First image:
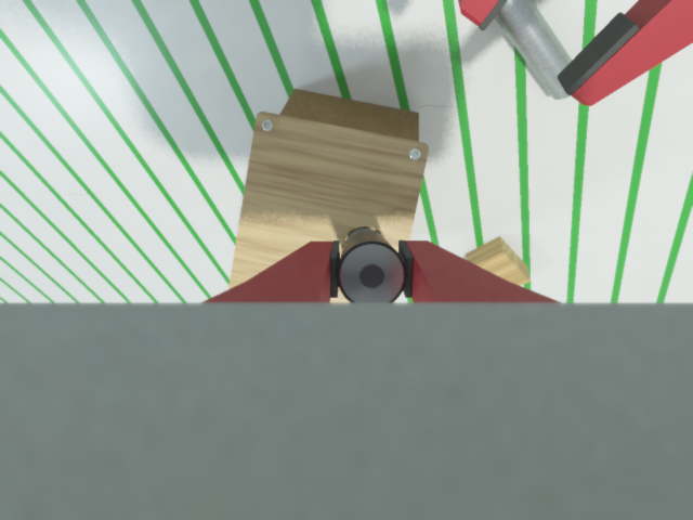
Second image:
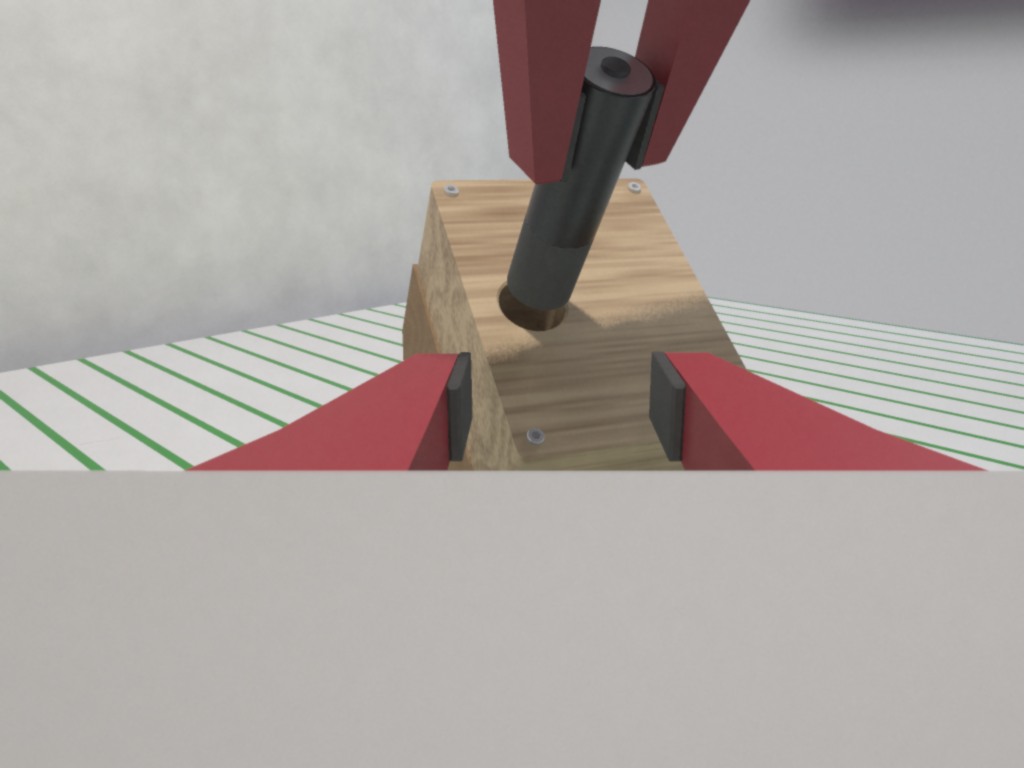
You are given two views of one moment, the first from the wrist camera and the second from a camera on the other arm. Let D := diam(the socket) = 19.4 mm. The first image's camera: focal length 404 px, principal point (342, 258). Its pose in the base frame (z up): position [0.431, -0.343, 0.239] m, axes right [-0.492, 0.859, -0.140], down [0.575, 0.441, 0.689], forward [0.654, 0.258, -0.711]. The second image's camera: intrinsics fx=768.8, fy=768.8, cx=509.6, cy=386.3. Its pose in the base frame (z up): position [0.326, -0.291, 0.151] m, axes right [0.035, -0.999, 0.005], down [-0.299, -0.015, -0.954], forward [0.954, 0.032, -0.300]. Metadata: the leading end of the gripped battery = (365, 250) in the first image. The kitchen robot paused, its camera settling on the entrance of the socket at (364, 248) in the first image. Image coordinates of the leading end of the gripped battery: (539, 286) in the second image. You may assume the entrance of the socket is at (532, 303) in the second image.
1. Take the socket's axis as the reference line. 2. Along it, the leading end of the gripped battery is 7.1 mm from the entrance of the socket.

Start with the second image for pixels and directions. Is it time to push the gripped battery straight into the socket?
Yes. It's lined up and straight, so guide it straight in.
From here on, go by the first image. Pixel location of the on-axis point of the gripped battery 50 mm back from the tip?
(369, 267)
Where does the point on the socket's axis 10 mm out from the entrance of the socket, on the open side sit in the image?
(365, 251)
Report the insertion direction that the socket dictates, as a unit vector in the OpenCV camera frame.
[0.03, -0.12, 0.99]
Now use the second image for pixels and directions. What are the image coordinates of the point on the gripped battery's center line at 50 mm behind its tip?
(593, 131)
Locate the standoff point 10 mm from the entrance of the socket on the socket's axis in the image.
(541, 278)
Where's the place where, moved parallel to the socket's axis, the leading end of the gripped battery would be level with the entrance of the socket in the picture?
(533, 303)
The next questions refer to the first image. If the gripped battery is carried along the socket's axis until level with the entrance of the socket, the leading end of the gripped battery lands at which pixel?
(364, 248)
